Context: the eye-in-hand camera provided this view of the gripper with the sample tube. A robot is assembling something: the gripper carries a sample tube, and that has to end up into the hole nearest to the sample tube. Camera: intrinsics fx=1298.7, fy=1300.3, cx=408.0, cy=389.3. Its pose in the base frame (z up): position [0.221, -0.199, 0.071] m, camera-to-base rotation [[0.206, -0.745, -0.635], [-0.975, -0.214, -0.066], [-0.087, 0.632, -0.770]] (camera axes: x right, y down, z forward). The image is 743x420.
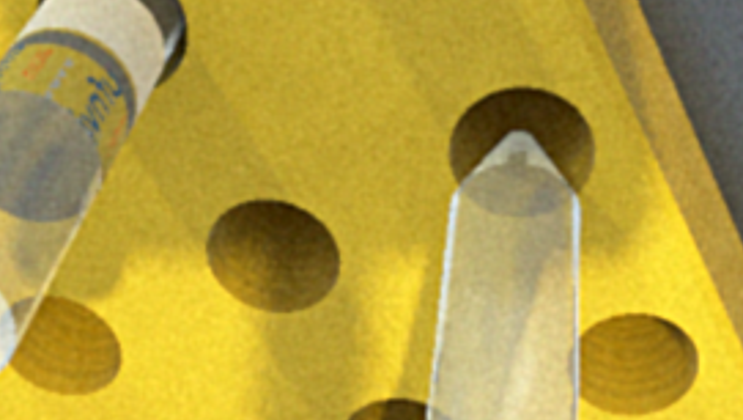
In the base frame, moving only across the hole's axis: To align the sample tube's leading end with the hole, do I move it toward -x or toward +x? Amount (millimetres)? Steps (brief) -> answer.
Move to the right ≈ 0.4 mm, along [0.22, -0.97, 0.00]
Move away from the viewer ≈ 2.3 mm, along [-0.97, -0.22, 0.00]
x: 0.4 × 0.22 + 2.3 × -0.97 = -2.1 mm
Answer: 2.1 mm -x
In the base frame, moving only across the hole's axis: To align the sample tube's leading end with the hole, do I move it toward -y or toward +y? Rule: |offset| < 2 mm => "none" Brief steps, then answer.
Move to the right ≈ 0.4 mm, along [0.22, -0.97, 0.00]
Move away from the viewer ≈ 2.3 mm, along [-0.97, -0.22, 0.00]
y: 0.4 × -0.97 + 2.3 × -0.22 = -0.9 mm
Answer: none
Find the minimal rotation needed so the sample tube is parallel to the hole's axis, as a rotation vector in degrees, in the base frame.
[-1, 8, 0]
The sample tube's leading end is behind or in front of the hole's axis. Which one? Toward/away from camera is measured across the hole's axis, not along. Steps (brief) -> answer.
Tip at x=519, y=143, hole at x=521, y=154
Gap along the axis ≈ 1.6 mm
Pushed straight in, it lands at x=519, y=137
Its miss has a component of 16.3 px toward the viewer
Scale that way ≈ 6.94 px/mm
Offset = 16.3 / 6.94 = 2.3 mm
Answer: in front
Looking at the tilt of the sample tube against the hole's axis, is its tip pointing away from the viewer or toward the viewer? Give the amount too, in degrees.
8° toward
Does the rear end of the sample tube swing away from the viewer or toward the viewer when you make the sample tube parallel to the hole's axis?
toward
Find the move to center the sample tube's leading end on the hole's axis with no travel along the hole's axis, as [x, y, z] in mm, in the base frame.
[-2.2, -0.9, 0.0]
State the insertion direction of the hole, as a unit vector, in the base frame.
[0.00, 0.00, -1.00]
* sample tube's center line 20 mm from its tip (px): x=512, y=248
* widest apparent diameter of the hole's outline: 147 px
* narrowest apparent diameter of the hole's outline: 130 px
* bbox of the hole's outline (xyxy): [448, 86, 595, 217]
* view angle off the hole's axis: 29°
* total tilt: 8°
